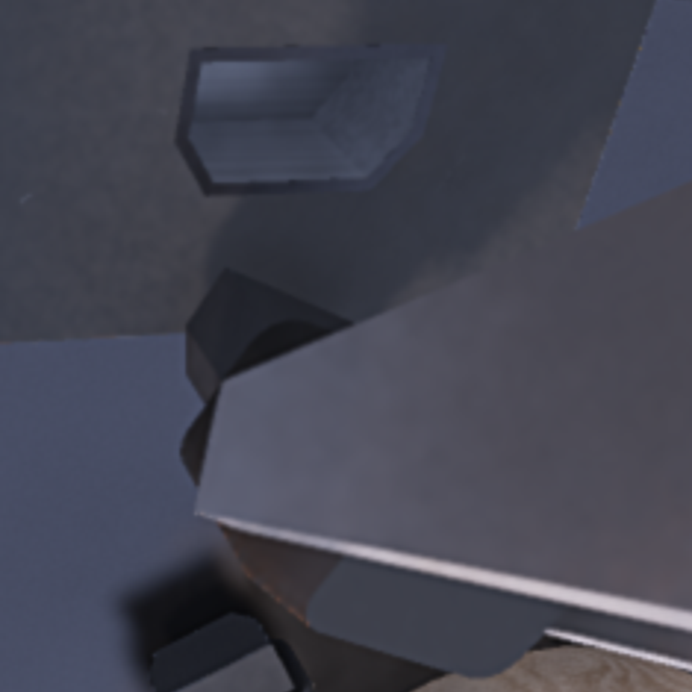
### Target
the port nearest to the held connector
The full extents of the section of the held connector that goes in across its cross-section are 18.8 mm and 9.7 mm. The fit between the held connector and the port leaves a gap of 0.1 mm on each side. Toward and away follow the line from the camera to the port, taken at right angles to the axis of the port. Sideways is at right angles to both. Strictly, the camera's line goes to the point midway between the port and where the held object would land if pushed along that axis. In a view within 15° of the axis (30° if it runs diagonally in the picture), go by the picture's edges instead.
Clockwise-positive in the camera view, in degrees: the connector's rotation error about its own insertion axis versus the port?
25.2°
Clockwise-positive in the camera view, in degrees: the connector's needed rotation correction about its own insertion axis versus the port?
-25.2°
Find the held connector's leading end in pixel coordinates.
(277, 350)
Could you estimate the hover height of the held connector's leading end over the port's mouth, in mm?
4.6 mm
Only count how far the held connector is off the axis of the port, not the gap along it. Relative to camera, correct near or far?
Near
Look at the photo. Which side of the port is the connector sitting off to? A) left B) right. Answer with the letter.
A
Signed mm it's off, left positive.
12.8 mm
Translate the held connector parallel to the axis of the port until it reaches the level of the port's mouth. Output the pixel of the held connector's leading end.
(257, 322)
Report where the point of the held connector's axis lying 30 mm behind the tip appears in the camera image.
(441, 579)
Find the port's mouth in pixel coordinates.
(304, 121)
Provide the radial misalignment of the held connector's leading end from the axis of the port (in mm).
18.1 mm
